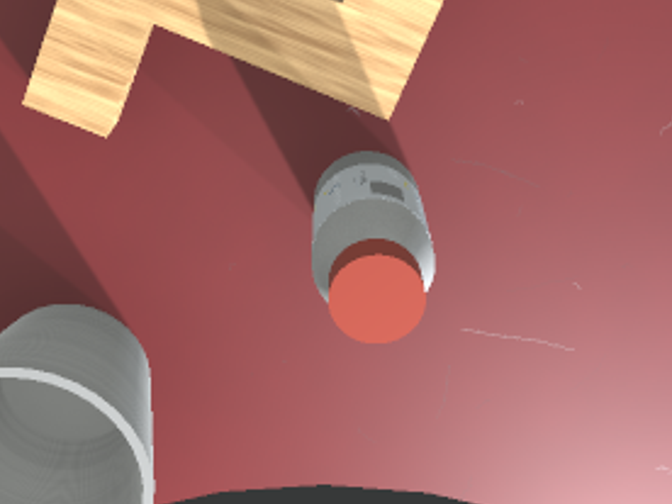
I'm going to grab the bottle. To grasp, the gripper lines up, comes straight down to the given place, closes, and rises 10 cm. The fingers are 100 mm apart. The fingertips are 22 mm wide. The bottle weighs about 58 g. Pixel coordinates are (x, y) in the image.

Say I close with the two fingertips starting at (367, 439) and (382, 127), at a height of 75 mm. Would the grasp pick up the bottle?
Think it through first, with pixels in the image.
Way in: clear.
The fingers overlap it by 7 mm from their tips.
Width at the pads: 27 mm
Once gripped, the pads press on it head-on.
Weight: about 58 g
Center of mass: (370, 240), 1 mm horizontally from the middle of where it's gripped
The pads can hold that.
Answer: Yes
